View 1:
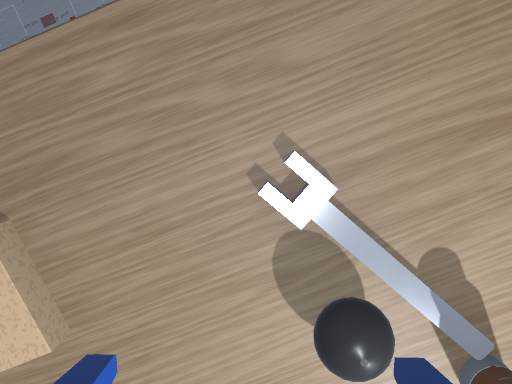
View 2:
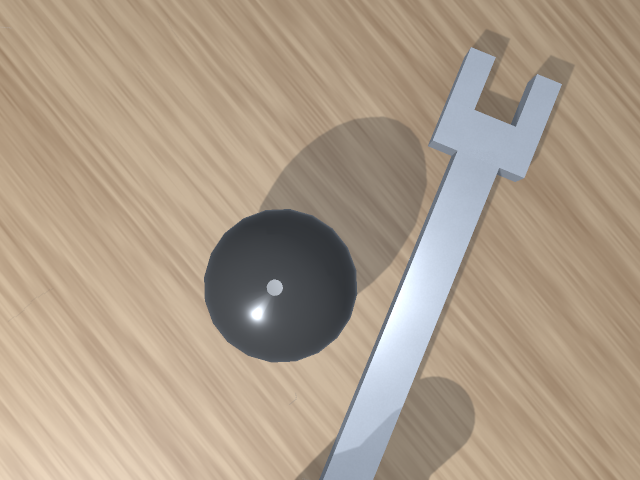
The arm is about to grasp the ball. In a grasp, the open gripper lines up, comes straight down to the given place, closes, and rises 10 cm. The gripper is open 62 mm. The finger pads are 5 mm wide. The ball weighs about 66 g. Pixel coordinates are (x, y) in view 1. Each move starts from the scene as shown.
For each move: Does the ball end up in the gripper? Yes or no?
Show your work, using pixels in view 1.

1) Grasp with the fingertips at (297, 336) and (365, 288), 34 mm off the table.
Way in: clear.
The fingers overlap it by 7 mm from their tips.
They only catch its edge, so the first finger pushes it aside.
Answer: No

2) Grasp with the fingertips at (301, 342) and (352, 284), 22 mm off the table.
Way in: clear.
The fingers overlap it by 27 mm from their tips.
They meet a corner or a slope.
That's too steep for friction to hold.
Answer: No
